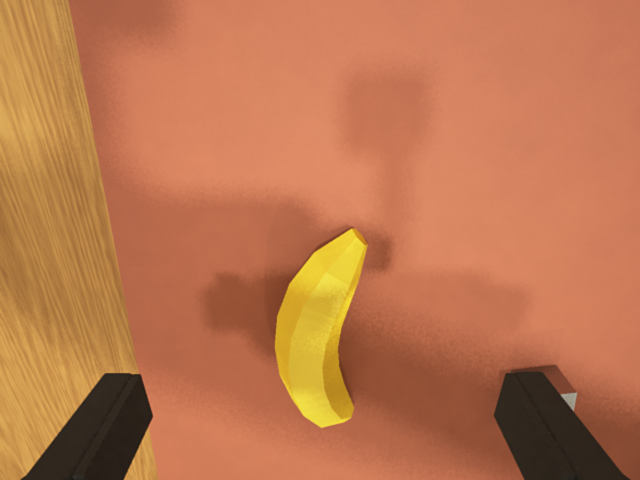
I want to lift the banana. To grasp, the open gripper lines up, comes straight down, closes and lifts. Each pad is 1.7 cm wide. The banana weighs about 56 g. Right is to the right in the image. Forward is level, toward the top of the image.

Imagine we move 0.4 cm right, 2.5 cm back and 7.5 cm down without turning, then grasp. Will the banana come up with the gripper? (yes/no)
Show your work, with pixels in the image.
Open fingertips: (228, 309) and (432, 308)
Their height above the table: 0.4 cm
Way in: clear.
The fingers overlap it by 2.3 cm from their tips.
Width at the pads: 3.6 cm
Once gripped, the pads press on it head-on.
Weight: about 56 g
Center of mass: (317, 346), 1.6 cm horizontally from the middle of where it's gripped
The pads can hold that.
Answer: yes
